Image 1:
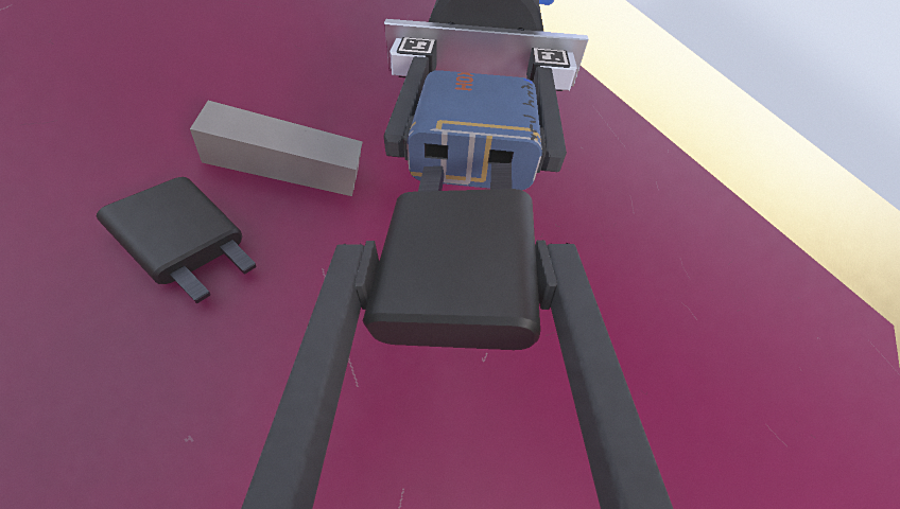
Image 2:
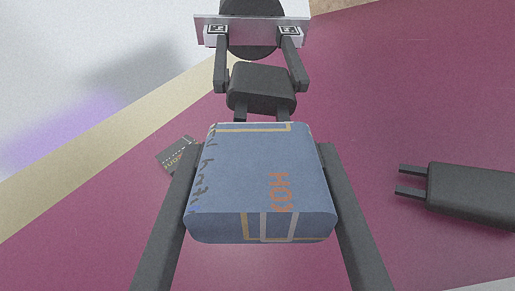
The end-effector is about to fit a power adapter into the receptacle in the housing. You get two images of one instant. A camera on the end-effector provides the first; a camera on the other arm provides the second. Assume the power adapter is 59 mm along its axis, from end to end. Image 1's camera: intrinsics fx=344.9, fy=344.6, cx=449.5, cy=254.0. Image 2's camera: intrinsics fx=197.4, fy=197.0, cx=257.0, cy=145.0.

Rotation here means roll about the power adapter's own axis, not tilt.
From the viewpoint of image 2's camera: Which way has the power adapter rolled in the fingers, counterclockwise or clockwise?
clockwise
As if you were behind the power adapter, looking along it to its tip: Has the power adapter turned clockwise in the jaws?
no
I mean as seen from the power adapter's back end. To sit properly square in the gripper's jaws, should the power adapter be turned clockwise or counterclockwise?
clockwise
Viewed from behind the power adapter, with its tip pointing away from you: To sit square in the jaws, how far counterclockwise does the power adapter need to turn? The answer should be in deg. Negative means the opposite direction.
-7
